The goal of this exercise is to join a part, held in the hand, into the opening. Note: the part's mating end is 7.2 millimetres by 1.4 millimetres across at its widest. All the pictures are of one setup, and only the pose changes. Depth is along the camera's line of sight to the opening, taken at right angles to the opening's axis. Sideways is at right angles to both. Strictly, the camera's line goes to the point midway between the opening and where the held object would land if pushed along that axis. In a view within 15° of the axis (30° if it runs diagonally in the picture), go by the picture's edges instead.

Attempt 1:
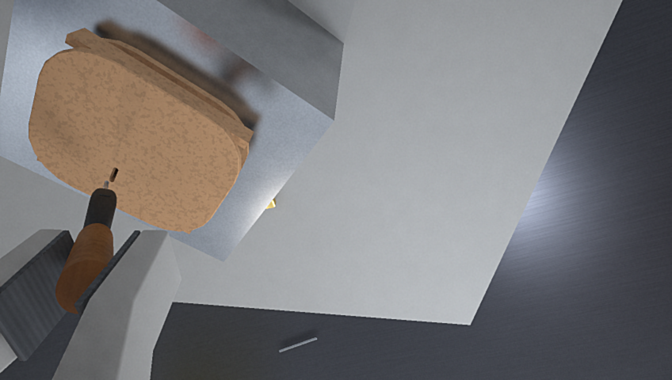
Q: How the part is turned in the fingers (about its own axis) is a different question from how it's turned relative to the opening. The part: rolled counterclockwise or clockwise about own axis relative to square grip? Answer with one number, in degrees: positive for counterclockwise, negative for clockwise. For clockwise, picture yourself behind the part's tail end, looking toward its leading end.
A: -21

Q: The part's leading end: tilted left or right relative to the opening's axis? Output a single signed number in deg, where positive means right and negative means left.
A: -8

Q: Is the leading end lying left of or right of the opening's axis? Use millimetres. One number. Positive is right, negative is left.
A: 1
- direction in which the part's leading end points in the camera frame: [-0.47, -0.29, 0.83]

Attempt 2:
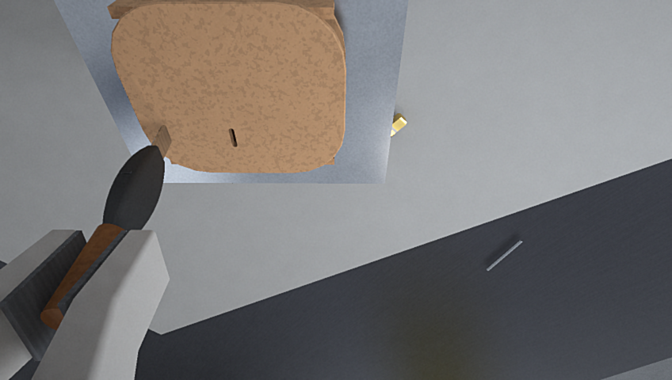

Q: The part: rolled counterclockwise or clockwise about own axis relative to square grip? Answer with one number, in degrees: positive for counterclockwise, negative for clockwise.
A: 0

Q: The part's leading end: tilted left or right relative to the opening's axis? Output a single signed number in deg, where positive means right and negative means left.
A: -2

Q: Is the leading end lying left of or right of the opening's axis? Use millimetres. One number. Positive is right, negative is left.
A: -19
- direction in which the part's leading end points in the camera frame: [-0.04, -0.69, 0.72]

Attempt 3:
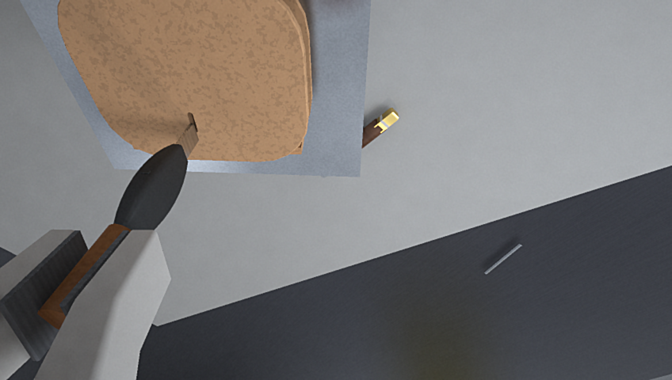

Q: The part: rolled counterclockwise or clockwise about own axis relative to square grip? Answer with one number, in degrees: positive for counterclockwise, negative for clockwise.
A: 0

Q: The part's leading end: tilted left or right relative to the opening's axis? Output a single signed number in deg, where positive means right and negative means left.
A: 3

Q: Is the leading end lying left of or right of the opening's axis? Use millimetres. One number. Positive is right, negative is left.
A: 2
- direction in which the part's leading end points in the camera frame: [0.12, -0.70, 0.70]
